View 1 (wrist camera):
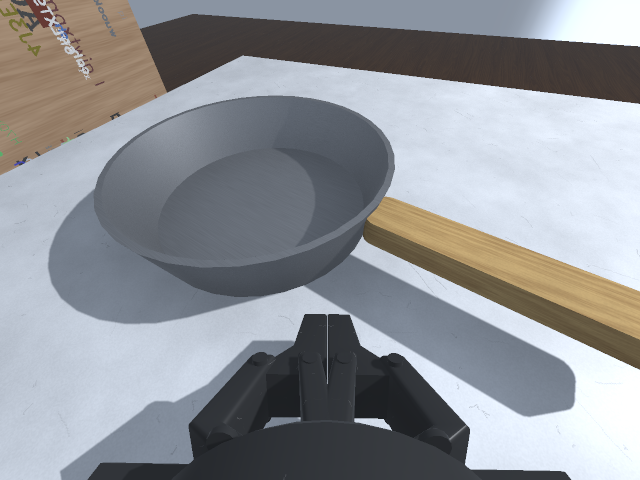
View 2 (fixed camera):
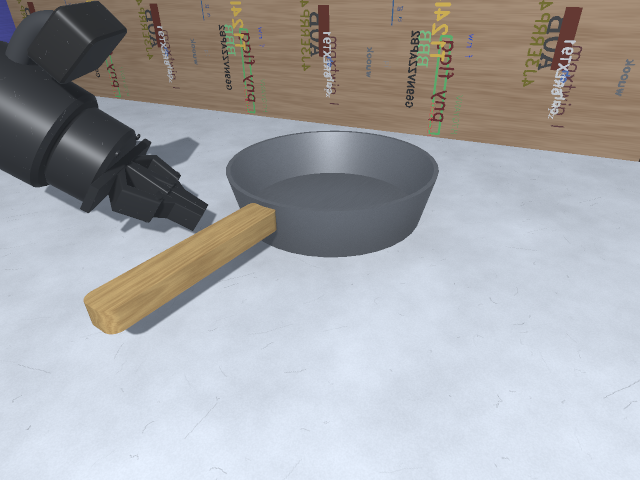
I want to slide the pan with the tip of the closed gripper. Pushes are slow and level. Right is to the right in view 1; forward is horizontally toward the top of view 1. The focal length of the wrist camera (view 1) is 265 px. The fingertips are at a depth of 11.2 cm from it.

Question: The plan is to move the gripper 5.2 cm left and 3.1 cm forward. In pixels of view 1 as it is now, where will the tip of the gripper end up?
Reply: (223, 270)

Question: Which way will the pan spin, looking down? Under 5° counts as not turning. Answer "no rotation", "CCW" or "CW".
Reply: CW

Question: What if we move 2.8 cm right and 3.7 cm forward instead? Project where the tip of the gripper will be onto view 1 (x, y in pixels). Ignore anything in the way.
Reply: (380, 259)

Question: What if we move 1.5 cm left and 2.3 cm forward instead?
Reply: (294, 283)

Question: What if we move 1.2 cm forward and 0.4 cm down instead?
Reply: (326, 308)

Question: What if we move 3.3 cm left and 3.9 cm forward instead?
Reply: (261, 257)
